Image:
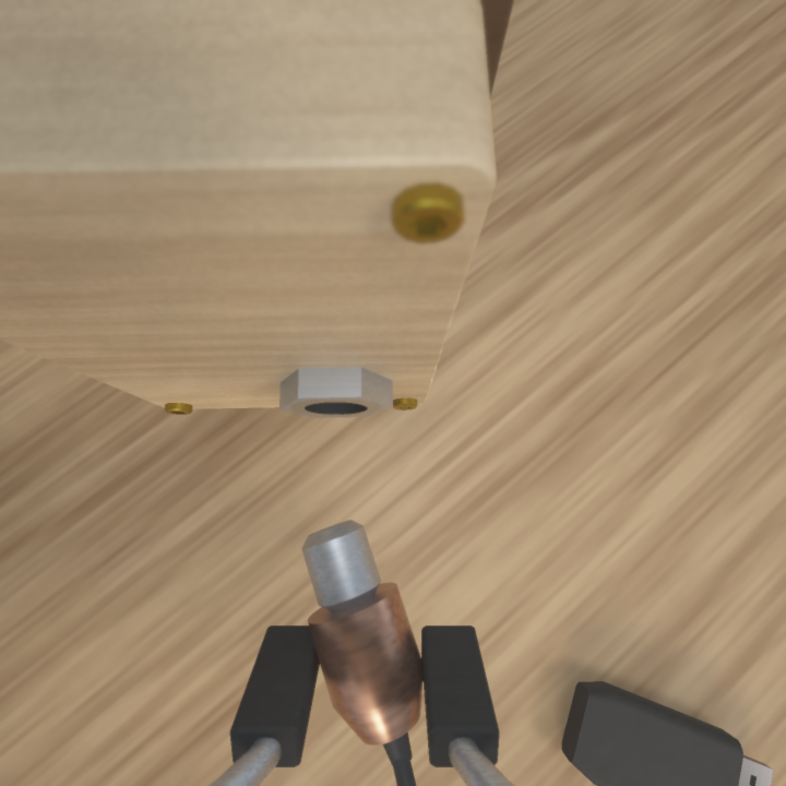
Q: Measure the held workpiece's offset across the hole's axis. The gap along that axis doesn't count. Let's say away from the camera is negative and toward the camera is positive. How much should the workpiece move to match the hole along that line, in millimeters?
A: -1.9 mm

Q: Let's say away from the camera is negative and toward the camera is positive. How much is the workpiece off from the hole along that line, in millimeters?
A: +1.9 mm

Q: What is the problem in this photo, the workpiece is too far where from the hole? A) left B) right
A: A

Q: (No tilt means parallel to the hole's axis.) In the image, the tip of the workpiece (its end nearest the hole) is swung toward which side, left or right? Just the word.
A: left

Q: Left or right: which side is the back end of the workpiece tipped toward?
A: Right

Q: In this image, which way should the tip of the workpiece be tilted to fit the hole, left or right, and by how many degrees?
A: Right, 18 degrees
